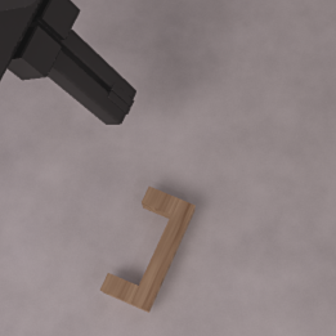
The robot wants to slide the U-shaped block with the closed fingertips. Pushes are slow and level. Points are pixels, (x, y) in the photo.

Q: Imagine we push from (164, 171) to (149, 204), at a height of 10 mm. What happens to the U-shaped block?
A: It slides, and turns counterclockwise by about 10° (seen from above).
